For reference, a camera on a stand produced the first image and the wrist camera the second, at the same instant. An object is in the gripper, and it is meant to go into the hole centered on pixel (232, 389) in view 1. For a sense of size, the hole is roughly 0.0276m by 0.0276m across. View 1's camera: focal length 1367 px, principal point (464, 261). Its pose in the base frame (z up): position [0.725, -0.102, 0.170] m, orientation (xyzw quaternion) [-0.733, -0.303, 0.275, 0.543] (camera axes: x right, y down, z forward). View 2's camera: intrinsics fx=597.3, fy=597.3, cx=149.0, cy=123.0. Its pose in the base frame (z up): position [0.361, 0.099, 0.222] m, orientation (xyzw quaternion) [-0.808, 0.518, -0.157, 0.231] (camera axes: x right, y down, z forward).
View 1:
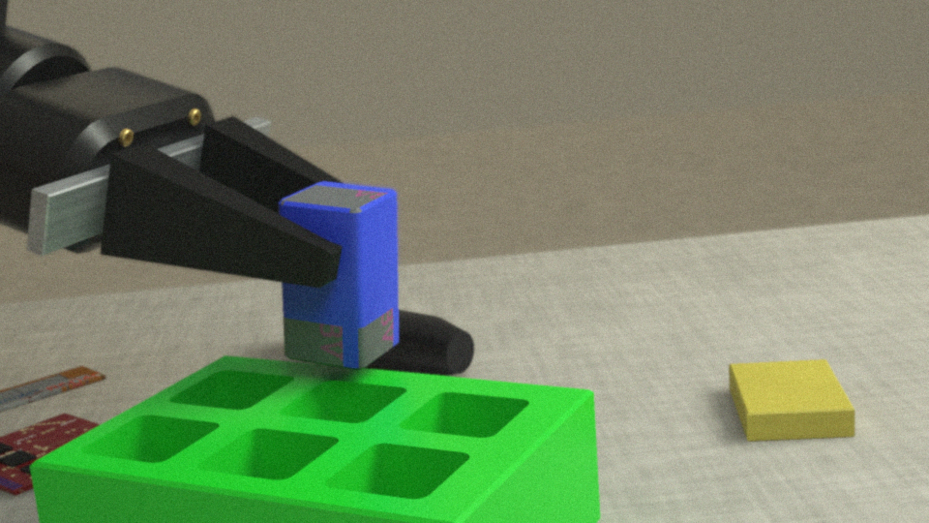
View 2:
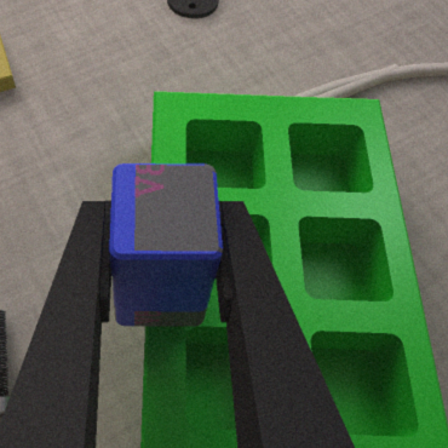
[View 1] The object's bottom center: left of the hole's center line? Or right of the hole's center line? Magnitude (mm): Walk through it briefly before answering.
Bottom at (342, 350), hole at (232, 389)
Gap along the axis ≈ 6.0 mm
Pushed straight in, it lands at (344, 370)
Its miss has a component of 113.7 px right
Scale that way ≈ 3.49 px/mm
Offset = 113.7 / 3.49 = 32.6 mm
So: Right, 32.6 mm

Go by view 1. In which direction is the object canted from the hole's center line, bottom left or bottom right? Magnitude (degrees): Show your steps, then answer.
Bottom at (342, 350)
30 mm back along its center line: (339, 252)
If it were straight, that would be at (332, 251)
The difference has a component of 7.2 px right
At about 3.51 px/mm, that's 7.2 / 3.51 = 2.1 mm
Its upper end leans asin(2.1 / 30) = 4° that way, so its bottom points left
So: Left, 4°

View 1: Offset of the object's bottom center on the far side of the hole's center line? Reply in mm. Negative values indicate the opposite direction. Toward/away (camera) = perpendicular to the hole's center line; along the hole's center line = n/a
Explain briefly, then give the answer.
View 1: bottom at (342, 350), hole at (232, 389)
View 2: bottom at (159, 284), hole at (233, 376)
Let g be the gap along the axis, d the offset away from view 1's camera, and s the offset to the right in view 1
s ≈ 32.6 mm
In view 1 it looks 6.6 mm out along the axis: 0.94 g + 0.33 d - 0.01 s = 6.6
In view 2 it looks 5.7 mm out along the axis: 0.22 g - 0.94 d + 0.26 s = 5.7
Solving: g = 5.9 mm, d = 4.3 mm
So: 4.3

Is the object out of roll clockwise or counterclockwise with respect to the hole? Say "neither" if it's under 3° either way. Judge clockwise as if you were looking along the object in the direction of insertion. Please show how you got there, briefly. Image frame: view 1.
Across its bottom, its midline runs from (306, 345) to (379, 356)
Matched to the hole, that would run from (307, 344) to (378, 357)
So it's rolled about 2° counterclockwise
So: neither

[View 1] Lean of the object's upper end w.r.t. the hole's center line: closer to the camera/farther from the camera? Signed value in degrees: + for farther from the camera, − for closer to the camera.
-3
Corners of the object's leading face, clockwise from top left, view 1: (285, 358), (326, 332), (397, 343), (360, 371)
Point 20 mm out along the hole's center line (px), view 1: (223, 322)
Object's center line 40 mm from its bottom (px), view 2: (164, 220)
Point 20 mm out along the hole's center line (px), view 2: (244, 362)
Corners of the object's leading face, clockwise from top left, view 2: (120, 247), (196, 247), (201, 323), (118, 323)
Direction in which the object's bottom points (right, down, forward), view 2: [-0.02, 0.61, 0.80]
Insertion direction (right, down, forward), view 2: [-0.02, 0.54, 0.84]
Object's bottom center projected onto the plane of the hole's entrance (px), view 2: (158, 290)
